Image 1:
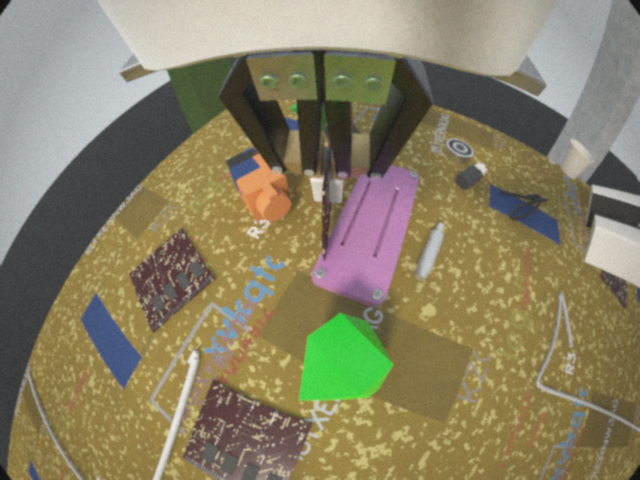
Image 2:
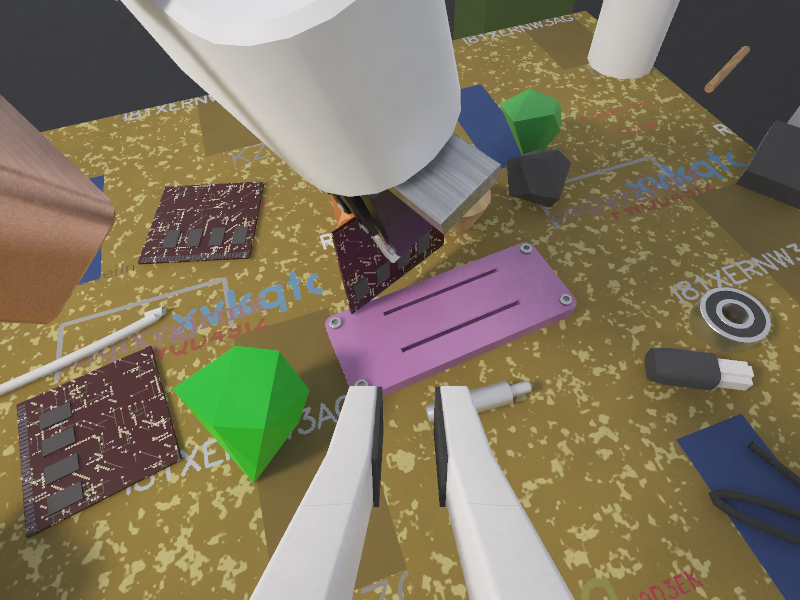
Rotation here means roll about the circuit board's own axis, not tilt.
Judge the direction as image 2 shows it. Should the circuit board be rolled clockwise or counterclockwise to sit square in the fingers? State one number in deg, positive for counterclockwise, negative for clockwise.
0
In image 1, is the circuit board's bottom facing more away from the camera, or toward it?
Away
